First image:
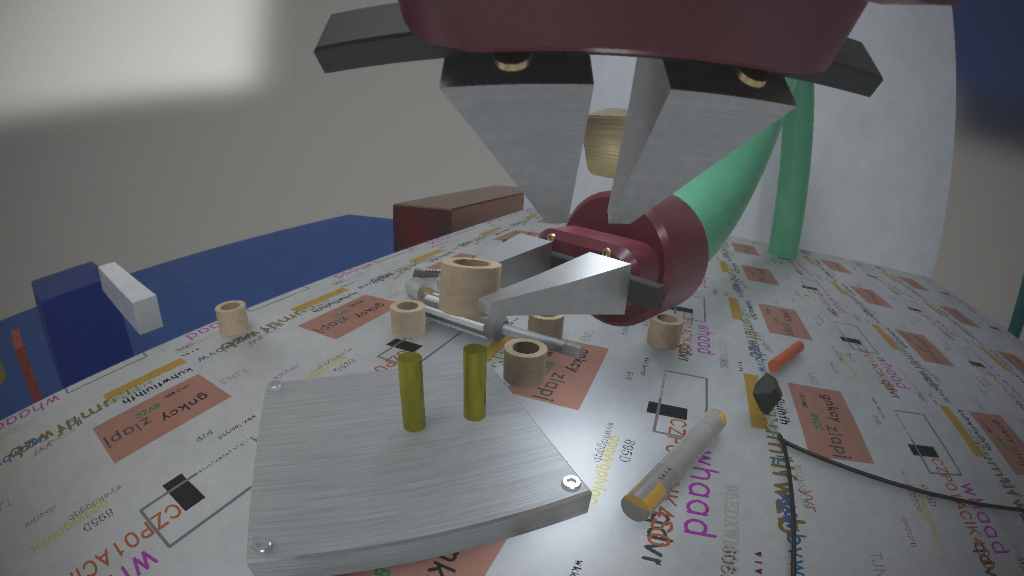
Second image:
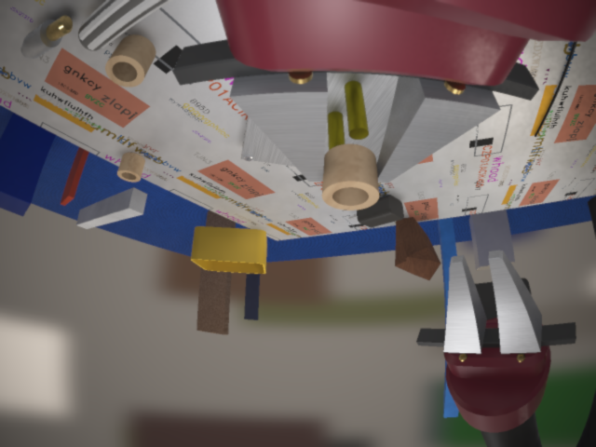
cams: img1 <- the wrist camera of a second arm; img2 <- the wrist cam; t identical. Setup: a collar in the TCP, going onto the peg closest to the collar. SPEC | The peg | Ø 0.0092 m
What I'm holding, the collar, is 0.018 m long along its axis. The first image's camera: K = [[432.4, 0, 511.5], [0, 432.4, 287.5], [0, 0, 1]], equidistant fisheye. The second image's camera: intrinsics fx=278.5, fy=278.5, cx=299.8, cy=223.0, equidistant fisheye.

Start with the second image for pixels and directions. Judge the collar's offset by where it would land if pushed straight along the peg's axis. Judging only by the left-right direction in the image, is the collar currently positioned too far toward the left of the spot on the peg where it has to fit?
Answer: Yes

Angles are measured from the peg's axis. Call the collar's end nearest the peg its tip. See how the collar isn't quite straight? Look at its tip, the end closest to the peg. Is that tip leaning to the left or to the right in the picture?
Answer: Right

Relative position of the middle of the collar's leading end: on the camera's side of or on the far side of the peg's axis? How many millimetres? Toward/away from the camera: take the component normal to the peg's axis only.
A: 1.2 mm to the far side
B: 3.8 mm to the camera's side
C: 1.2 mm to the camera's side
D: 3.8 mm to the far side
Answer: C

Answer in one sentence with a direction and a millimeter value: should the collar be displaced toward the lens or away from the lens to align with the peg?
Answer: It should be displaced 1.2 mm away from the lens.

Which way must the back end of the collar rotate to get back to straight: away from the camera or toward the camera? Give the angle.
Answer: Away from the camera, 6.4°

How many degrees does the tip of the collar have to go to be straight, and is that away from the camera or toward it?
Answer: 6.4°, toward the camera
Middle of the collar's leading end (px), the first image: (468, 309)
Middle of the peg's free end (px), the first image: (475, 348)
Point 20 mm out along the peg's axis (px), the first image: (475, 300)
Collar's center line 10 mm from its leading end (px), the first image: (469, 283)
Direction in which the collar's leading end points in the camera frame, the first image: [-0.09, 0.97, 0.22]
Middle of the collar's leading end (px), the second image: (349, 160)
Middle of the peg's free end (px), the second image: (358, 134)
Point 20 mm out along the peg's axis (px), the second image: (362, 171)
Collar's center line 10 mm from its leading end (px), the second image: (350, 180)
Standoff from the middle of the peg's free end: 14.8 mm
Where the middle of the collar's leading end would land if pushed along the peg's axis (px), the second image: (347, 133)
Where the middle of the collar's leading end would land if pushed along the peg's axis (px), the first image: (467, 343)

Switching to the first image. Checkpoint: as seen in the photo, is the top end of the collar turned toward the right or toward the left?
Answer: right
